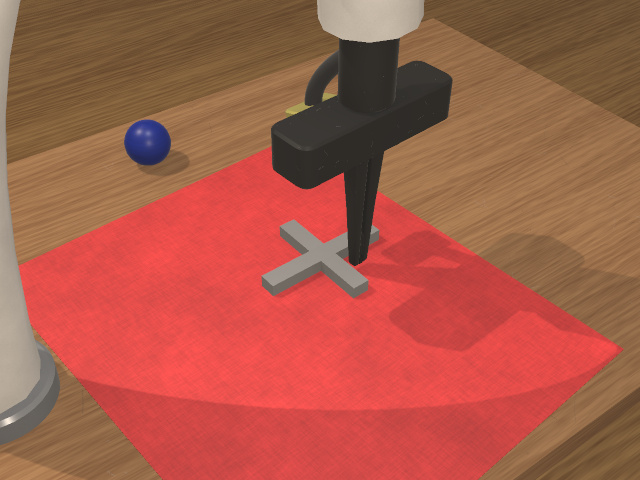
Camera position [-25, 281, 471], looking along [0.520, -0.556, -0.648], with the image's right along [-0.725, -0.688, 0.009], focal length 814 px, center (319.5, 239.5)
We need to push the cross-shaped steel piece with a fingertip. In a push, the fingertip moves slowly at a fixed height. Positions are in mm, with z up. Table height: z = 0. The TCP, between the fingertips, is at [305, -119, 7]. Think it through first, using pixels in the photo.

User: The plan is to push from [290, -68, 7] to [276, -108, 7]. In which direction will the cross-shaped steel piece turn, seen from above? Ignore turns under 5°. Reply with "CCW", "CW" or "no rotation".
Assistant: Center of mass: [322, 257]
Path: [329, 300] to [375, 284]
Looking along the push, its line passes 51 mm right of the center of mass.
Pushing on the right turns it counterclockwise.
Answer: CCW
